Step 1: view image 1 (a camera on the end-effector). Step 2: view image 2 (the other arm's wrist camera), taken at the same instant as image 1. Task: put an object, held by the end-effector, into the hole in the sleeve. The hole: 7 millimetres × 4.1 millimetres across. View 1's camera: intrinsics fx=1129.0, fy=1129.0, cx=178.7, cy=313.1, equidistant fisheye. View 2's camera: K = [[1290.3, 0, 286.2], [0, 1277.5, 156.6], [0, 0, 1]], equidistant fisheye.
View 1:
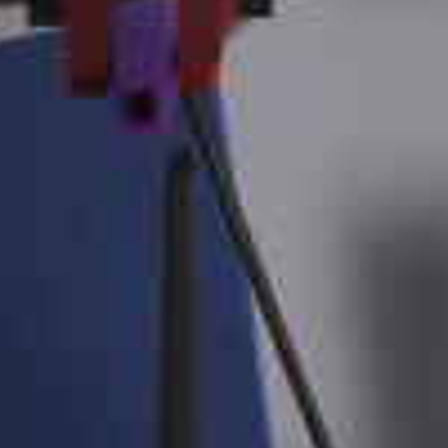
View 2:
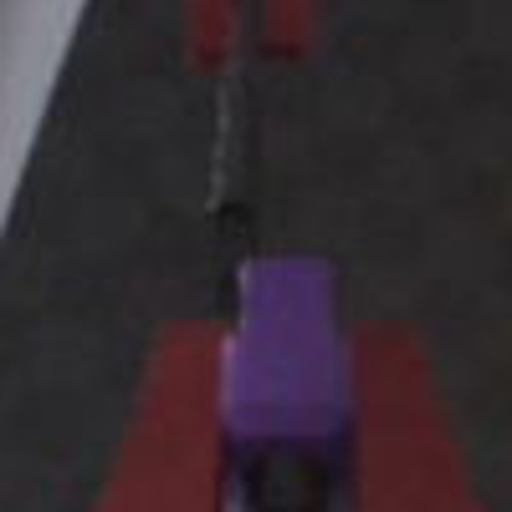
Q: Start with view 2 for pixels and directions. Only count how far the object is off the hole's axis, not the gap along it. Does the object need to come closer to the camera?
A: Yes.
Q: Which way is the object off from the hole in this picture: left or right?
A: left
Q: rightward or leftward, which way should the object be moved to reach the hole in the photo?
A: rightward
